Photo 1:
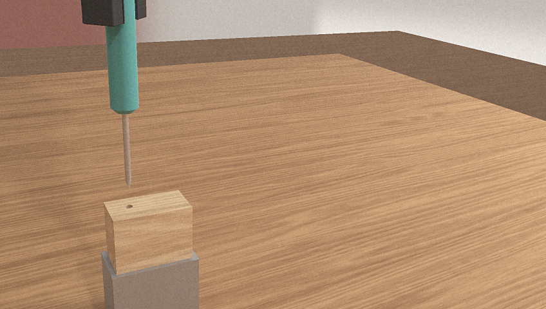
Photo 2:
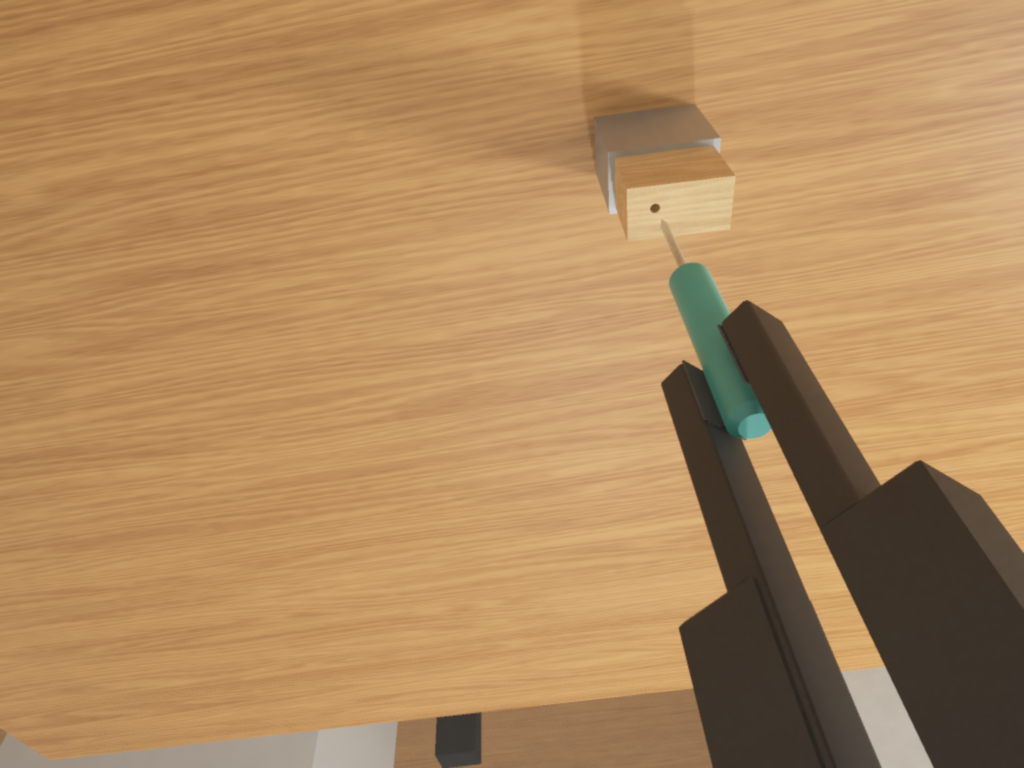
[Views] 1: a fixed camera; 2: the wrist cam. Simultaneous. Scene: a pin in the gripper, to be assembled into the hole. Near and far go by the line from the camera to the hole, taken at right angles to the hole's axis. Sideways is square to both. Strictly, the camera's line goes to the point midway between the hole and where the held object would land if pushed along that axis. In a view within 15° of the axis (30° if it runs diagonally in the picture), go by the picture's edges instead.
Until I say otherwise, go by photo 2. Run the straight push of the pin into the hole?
Yes. It's lined up and straight, so guide it straight in.

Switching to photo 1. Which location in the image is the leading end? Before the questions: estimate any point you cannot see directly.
(128, 188)

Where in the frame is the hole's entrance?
(128, 206)

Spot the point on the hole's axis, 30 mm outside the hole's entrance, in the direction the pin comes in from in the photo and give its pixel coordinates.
(125, 140)

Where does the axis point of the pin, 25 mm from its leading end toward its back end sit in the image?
(125, 132)

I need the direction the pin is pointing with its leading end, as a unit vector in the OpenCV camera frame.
[-0.05, 0.93, 0.37]

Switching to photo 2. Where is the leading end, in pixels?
(661, 220)

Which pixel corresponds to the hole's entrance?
(655, 208)

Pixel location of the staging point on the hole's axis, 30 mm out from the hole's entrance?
(676, 254)

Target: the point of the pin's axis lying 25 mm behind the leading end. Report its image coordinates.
(680, 260)

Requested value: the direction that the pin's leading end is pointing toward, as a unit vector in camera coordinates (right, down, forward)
[-0.04, -0.64, 0.77]

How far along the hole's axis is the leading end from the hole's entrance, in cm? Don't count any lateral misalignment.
0.85 cm

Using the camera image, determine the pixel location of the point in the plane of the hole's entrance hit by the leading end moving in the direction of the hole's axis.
(656, 208)

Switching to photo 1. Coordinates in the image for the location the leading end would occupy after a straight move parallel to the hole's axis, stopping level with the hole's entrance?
(129, 206)
